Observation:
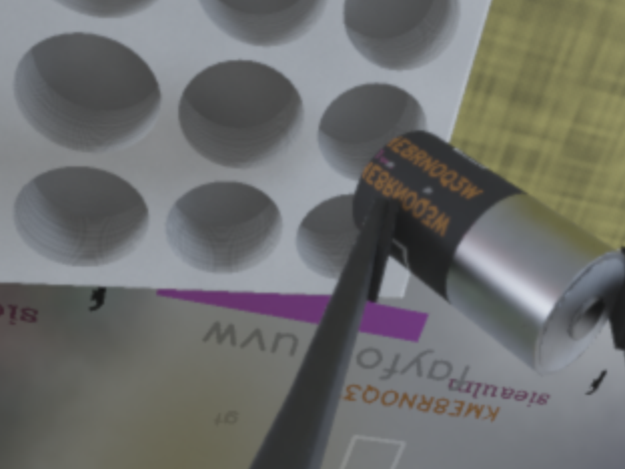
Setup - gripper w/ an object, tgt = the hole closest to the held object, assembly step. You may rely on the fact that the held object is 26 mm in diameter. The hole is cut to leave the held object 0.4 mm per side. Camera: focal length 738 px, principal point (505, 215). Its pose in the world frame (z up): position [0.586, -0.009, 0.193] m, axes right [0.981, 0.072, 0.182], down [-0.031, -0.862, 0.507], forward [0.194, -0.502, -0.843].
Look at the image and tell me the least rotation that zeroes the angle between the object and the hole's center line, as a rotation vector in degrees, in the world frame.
[-5, -27, 0]
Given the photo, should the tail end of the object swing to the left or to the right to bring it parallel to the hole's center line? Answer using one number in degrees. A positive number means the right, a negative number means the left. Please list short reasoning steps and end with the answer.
Tip at (401, 185)
50 mm back along its center line: (583, 315)
If it were straight, that would be at (471, 342)
The difference has a component of 119.7 px to the right
At about 5.95 px/mm, that's 119.7 / 5.95 = 20.1 mm
Its tail end leans asin(20.1 / 50) = 24° that way, so its tip points to the left
Final answer: -24
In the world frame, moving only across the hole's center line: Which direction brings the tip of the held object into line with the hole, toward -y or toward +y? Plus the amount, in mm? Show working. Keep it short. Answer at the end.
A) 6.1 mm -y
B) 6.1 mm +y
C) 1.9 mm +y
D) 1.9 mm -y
Move to the right ≈ -1.0 mm, along [0.93, 0.35, -0.13]
Move away from the viewer ≈ 1.7 mm, along [0.34, -0.94, -0.09]
y: -1.0 × 0.35 + 1.7 × -0.94 = -1.9 mm
Final answer: D
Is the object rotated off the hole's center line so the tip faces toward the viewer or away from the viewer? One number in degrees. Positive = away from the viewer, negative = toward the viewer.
-15
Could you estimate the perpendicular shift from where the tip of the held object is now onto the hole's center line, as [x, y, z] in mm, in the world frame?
[-0.3, -2.0, 0.0]
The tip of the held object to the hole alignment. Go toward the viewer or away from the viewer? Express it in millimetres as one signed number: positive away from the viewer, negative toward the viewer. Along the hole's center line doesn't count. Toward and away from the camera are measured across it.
+1.7
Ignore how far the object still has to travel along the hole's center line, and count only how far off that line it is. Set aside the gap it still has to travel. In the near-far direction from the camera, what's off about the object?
It's too near the camera.
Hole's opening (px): (373, 134)
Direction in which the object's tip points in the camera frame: [-0.72, -0.48, 0.50]
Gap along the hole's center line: 28.6 mm
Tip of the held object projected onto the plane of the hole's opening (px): (375, 127)
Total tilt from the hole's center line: 28 degrees
